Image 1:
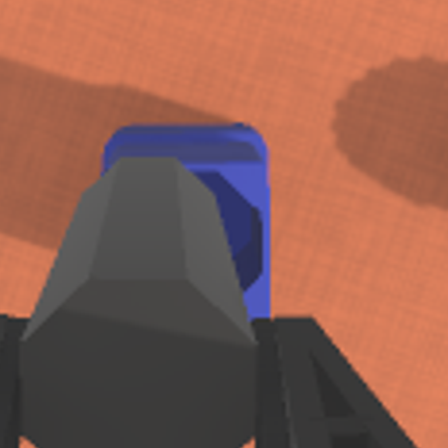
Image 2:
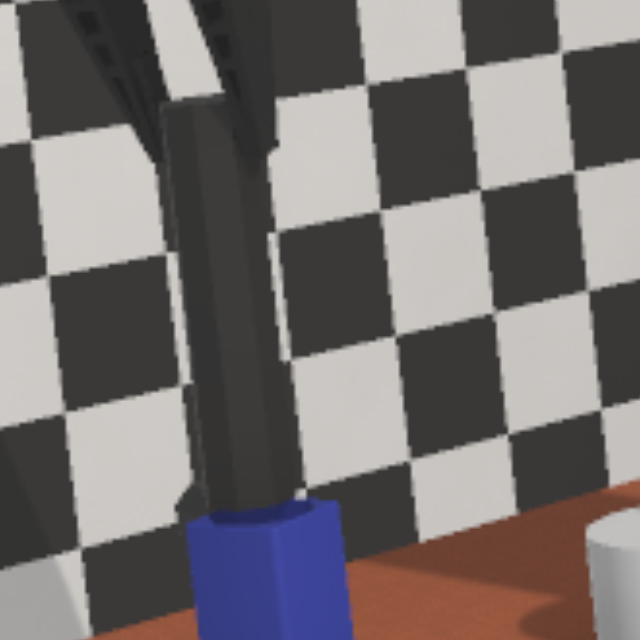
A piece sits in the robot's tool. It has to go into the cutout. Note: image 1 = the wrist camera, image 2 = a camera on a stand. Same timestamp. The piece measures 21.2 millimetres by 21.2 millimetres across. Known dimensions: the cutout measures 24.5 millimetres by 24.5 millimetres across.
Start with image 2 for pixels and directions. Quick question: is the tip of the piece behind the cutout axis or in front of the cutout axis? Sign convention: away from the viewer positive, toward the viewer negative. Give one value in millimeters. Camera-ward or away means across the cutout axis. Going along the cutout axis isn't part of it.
+7.1
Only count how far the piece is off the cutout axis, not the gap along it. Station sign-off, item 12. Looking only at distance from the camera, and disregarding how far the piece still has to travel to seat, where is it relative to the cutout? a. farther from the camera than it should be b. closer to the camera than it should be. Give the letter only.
a
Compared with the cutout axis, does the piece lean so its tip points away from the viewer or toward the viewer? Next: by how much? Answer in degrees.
2° away
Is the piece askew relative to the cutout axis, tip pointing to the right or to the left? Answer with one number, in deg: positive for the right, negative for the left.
0
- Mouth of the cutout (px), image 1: (186,245)
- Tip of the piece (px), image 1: (147,221)
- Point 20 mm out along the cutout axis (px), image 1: (186,266)
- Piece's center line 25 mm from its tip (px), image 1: (146,250)
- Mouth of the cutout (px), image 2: (261,512)
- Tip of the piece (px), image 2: (251,498)
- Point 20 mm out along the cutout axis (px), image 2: (252,428)
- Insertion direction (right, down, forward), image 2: [0.11, 0.99, 0.04]
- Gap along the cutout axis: 2.1 mm
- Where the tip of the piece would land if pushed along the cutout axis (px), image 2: (252,507)
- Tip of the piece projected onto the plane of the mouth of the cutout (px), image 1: (148,220)
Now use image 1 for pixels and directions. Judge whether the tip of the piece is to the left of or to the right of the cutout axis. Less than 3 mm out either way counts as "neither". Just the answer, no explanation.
Left
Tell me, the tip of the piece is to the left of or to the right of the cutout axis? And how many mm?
6.1 mm left
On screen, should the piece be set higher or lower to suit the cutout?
lower
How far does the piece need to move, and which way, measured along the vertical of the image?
4.1 mm toward the bottom
